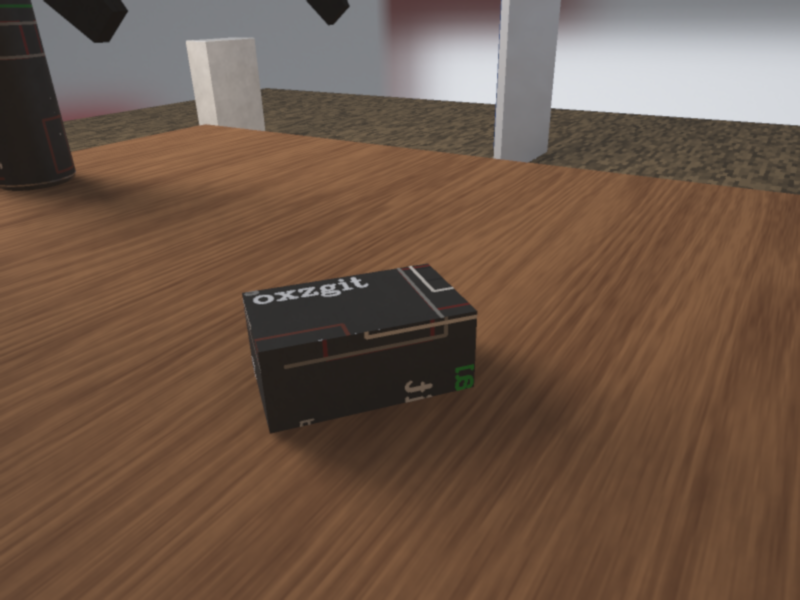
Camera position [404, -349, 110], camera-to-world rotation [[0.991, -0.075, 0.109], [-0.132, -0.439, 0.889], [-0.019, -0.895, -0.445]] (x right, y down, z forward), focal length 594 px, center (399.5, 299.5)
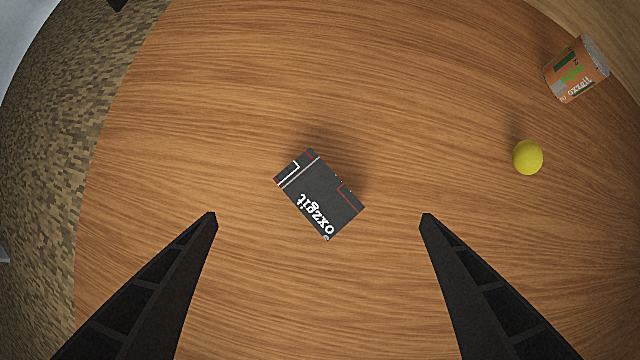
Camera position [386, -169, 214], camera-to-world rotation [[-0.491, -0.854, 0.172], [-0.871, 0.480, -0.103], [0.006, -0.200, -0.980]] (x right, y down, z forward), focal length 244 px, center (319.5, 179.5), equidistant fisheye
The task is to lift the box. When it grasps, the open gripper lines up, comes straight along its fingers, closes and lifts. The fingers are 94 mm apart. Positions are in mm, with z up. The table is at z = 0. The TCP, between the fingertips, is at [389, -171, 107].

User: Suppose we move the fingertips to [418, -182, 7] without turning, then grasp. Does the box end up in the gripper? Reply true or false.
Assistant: true
